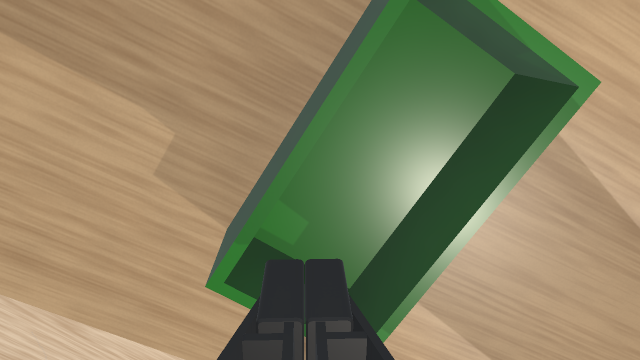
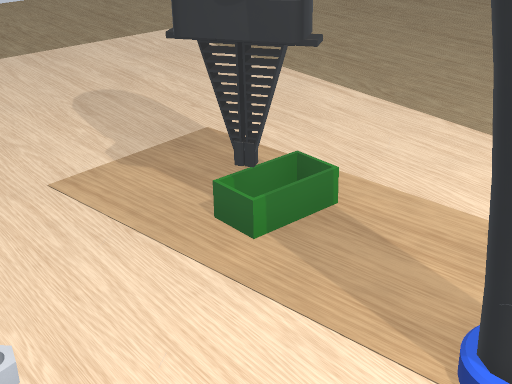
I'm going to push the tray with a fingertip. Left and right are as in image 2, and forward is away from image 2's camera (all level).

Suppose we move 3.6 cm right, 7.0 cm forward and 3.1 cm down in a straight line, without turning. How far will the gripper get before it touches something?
About 4.2 cm
